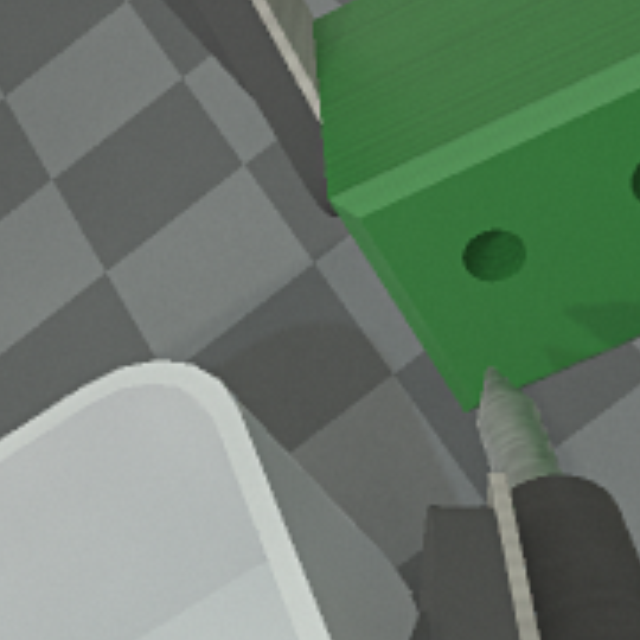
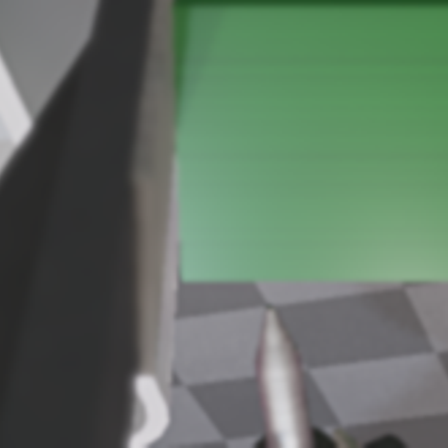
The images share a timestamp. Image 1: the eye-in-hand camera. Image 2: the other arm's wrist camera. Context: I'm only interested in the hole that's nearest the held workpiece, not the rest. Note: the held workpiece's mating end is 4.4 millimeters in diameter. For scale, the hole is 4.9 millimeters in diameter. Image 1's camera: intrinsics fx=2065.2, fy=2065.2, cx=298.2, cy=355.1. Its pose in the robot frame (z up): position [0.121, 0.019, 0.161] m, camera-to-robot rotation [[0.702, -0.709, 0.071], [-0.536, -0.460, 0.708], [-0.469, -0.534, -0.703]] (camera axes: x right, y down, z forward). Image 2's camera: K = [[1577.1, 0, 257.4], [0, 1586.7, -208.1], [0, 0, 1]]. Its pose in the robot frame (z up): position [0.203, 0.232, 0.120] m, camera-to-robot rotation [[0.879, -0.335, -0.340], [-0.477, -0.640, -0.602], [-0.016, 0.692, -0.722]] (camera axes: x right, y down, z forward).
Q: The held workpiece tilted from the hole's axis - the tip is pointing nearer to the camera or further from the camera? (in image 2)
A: Further
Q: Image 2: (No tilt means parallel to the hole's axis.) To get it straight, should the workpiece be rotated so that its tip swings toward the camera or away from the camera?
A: Toward the camera
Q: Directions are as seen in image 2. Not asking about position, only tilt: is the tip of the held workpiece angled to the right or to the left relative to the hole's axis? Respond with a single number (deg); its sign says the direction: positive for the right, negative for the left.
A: -6.7
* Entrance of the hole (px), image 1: (494, 256)
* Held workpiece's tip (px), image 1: (490, 370)
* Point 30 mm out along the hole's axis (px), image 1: (546, 520)
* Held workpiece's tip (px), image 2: (269, 307)
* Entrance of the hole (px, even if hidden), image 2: (293, 203)
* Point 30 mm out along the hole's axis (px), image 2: (289, 429)
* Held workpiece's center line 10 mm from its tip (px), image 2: (282, 386)
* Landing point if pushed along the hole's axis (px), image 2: (270, 203)
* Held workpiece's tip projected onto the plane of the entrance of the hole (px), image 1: (471, 266)
